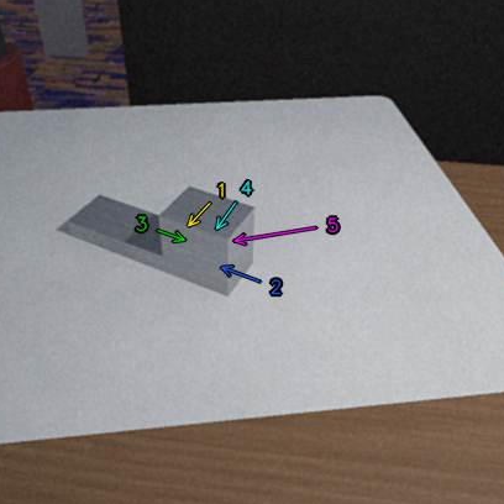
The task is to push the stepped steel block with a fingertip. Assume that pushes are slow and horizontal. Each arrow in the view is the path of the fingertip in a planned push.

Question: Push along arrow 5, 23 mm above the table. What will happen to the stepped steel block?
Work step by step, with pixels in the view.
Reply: The push goes from (316, 227) to (235, 240).
In the view, it goes mostly left.
The center of mass is at (181, 237).
The push's line passes below the center of mass.
Pushing left, below the center of mass, turns it clockwise.
Answer: It slides, and turns clockwise by about 5° (seen from above).
